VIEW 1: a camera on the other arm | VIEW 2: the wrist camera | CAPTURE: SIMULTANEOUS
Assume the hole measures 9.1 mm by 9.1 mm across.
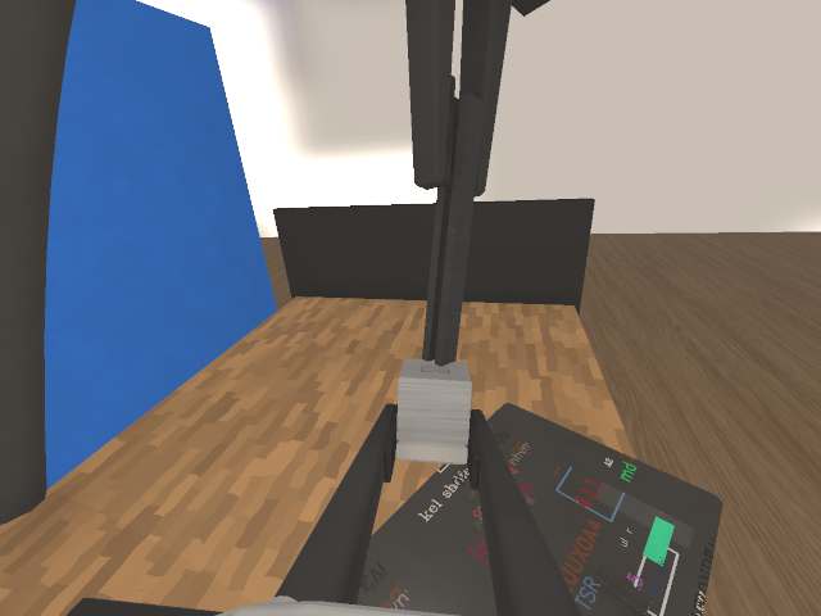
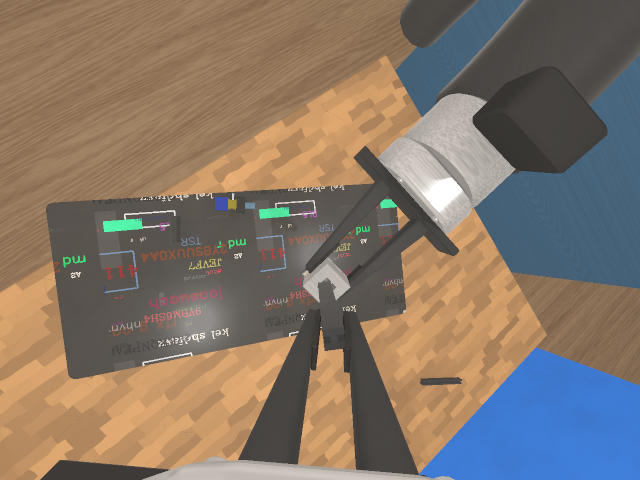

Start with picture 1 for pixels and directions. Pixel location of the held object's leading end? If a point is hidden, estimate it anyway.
(438, 360)
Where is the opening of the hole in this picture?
(435, 368)
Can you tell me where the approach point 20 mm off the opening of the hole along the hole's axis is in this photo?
(438, 308)
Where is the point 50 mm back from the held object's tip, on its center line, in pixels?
(455, 202)
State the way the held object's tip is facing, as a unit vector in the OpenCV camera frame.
[-0.08, 0.97, 0.22]
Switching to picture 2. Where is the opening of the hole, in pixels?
(326, 286)
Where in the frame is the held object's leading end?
(324, 288)
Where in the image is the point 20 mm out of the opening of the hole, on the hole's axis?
(327, 298)
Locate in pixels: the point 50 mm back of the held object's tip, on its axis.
(329, 313)
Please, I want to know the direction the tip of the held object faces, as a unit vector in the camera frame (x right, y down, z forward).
[-0.03, -0.07, 1.00]
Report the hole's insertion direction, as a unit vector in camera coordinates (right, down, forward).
[-0.01, -0.16, 0.99]
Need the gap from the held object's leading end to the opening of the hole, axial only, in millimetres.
3 mm
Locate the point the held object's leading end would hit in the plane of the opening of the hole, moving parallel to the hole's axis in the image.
(324, 286)
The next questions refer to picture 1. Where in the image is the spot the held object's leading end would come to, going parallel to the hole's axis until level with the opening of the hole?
(438, 368)
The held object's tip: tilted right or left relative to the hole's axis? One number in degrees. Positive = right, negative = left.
-2.8
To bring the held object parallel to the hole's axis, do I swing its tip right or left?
Right
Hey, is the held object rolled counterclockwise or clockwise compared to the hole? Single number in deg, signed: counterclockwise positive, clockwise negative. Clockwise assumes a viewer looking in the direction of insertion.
-36.9
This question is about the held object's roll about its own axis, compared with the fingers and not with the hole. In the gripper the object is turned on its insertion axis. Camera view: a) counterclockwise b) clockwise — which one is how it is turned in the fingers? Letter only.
a
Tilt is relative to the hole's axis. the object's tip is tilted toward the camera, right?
no
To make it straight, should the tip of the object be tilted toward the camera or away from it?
The tip should be tilted 4.3° toward the camera.
